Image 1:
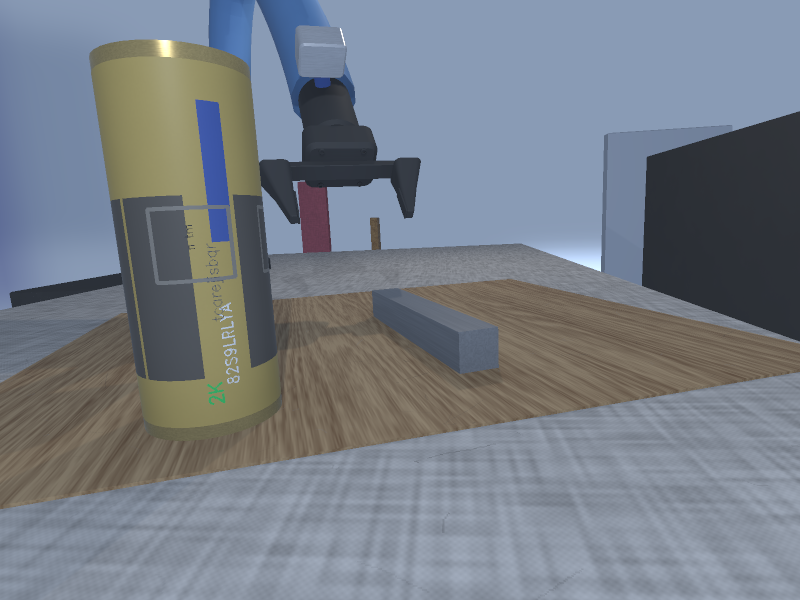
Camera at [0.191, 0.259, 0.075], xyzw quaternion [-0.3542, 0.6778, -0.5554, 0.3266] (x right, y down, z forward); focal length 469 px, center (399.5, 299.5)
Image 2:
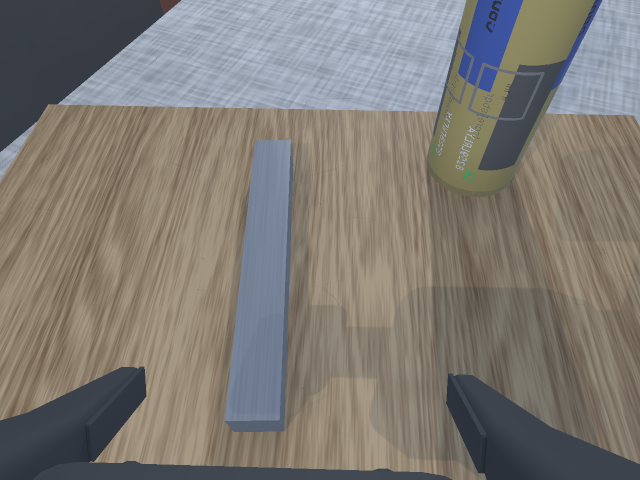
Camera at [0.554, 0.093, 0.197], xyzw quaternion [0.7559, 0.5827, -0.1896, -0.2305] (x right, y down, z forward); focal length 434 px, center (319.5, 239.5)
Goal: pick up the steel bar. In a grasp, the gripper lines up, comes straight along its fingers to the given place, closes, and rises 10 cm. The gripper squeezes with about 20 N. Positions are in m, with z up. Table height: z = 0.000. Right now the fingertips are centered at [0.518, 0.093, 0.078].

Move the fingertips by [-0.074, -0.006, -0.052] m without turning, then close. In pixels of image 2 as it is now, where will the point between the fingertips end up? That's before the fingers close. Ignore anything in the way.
[255, 264]

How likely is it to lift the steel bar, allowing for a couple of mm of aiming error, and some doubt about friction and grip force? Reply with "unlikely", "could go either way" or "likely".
unlikely
